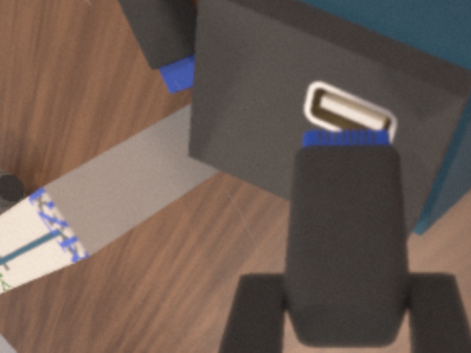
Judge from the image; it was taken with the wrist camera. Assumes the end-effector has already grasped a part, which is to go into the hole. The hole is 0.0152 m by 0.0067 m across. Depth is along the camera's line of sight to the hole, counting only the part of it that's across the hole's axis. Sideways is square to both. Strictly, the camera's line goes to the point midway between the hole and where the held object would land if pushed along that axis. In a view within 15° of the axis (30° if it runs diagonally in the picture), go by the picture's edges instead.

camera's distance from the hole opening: 14.0 cm
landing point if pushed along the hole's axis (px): [360, 124]
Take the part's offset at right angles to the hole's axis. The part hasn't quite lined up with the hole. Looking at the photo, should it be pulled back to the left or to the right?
It should be pulled back to the left.
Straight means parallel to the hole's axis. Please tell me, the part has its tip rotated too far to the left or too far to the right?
Too far to the left.
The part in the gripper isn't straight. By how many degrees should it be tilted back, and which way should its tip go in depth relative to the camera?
11°, tip toward the camera
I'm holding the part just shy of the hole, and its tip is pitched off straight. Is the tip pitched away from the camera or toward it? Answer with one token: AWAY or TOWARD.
AWAY
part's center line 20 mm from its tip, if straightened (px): [300, 213]
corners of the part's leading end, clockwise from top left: [303, 129], [390, 128], [388, 159], [304, 160]
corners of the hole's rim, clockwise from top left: [314, 84], [393, 117], [383, 147], [308, 115]
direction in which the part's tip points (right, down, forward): [0.04, -0.74, 0.67]
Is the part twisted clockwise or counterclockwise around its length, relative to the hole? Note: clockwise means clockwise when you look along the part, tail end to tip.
counterclockwise
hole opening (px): [349, 116]
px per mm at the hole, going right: 5.6
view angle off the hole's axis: 37°
